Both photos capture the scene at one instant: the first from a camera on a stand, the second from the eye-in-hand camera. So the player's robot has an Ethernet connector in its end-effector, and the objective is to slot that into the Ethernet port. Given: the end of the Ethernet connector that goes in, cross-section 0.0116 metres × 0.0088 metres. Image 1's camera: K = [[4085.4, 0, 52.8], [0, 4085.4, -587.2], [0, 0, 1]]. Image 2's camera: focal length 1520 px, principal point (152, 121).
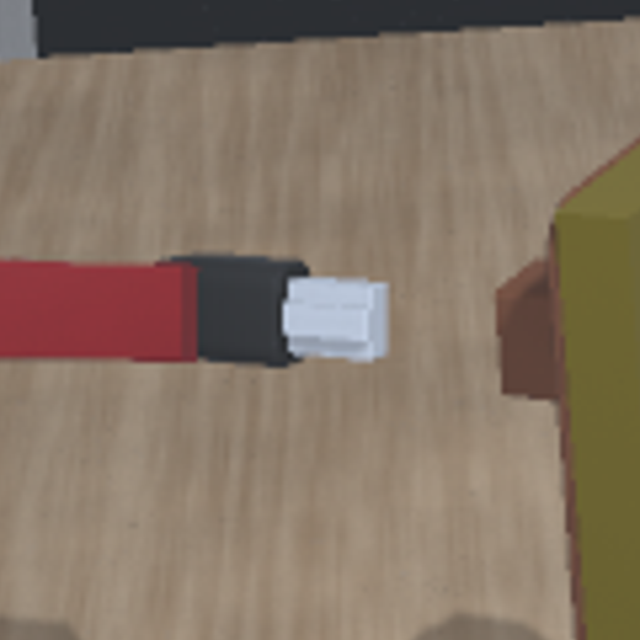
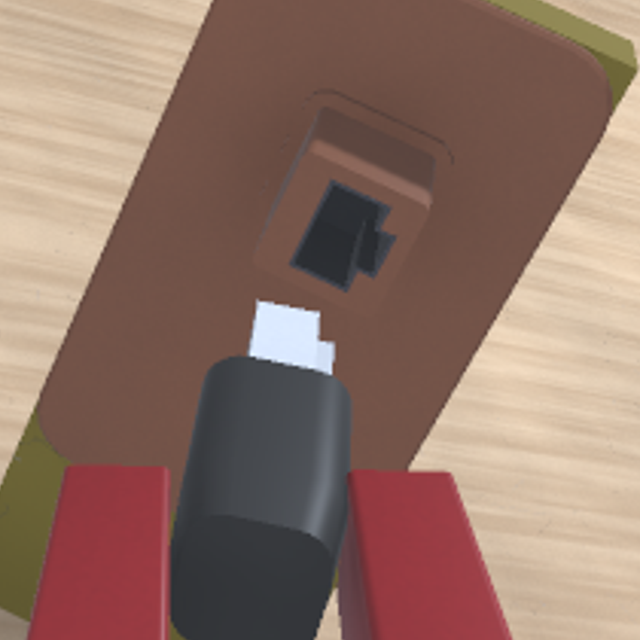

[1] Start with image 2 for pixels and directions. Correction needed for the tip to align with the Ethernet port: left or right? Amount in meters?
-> Right, 0.0031 m
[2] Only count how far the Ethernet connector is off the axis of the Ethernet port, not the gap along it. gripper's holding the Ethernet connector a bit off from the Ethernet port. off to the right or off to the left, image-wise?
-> to the left
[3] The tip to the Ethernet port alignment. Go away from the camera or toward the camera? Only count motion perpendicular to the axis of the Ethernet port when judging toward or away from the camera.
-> Toward
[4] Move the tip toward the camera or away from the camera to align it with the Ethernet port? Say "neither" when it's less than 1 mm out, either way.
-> Toward
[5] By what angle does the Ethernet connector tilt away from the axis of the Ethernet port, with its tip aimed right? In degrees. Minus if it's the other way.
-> -5
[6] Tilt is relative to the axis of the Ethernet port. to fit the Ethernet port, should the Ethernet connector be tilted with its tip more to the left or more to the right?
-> right
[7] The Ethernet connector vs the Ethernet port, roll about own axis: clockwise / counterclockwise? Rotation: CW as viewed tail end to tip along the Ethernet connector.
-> Counterclockwise
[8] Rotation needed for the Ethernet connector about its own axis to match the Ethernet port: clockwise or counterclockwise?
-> Clockwise
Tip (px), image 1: (380, 321)
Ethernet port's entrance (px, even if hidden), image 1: (520, 326)
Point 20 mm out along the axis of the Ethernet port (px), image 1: (406, 312)
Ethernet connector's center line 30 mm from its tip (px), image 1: (211, 306)
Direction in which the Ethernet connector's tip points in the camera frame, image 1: [0.90, -0.02, -0.44]
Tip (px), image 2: (279, 351)
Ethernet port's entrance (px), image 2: (339, 236)
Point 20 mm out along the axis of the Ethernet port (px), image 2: (319, 312)
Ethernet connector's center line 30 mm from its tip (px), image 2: (257, 526)
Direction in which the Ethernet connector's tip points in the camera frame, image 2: [0.14, -0.38, 0.91]
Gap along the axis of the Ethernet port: 0.0262 m
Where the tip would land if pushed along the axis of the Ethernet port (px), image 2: (309, 247)
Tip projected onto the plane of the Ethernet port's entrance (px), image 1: (528, 339)
